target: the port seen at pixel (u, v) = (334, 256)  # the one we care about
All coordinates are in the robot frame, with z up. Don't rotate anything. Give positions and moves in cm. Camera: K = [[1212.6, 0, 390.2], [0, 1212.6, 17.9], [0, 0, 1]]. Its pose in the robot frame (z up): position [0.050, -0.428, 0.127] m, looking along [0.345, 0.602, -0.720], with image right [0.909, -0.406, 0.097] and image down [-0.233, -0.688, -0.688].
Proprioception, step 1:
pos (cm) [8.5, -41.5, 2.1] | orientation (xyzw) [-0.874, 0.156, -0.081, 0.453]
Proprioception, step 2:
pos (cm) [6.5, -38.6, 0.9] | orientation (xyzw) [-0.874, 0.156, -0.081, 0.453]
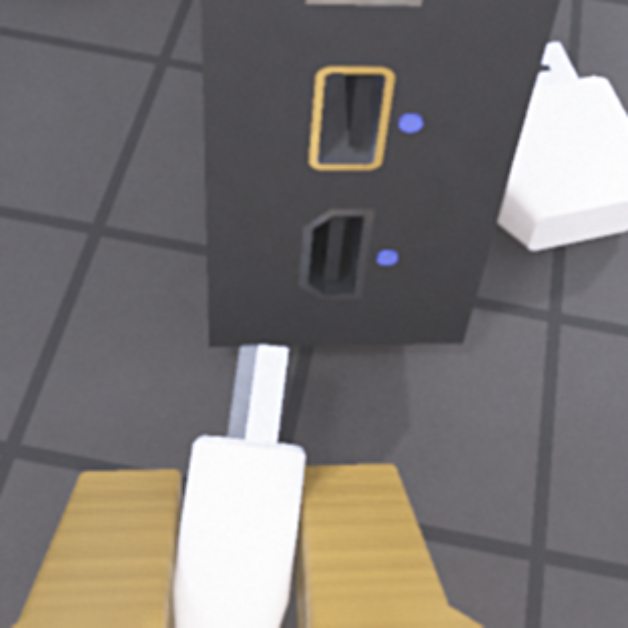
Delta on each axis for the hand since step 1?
[-2.0, 2.9, -1.2]
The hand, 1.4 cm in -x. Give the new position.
[5.1, -38.6, 0.9]
